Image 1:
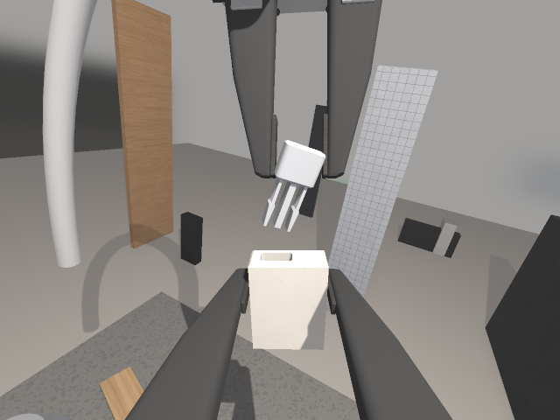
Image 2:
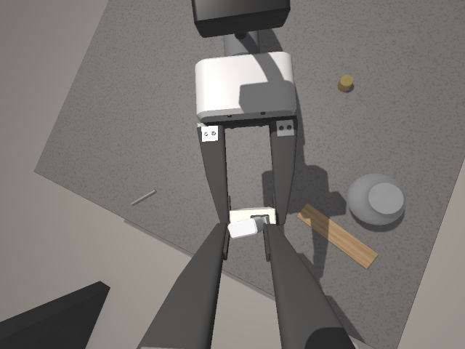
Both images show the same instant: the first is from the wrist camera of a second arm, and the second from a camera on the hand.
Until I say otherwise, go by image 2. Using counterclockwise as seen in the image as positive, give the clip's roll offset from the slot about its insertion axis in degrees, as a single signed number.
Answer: 11
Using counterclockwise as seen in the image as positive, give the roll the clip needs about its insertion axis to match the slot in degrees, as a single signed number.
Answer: -11
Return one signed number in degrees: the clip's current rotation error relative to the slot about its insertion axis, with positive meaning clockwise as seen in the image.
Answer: -11
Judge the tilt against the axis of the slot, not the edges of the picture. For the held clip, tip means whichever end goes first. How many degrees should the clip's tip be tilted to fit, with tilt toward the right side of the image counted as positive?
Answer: -20°
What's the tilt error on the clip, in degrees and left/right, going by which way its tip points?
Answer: 20° right
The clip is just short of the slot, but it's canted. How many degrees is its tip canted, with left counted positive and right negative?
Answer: -20°
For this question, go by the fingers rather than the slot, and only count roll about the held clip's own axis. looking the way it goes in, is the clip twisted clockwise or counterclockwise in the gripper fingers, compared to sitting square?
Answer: counterclockwise
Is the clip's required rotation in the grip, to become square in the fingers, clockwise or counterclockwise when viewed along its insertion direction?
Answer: Clockwise
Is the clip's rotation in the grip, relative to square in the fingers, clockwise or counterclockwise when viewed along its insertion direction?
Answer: Counterclockwise
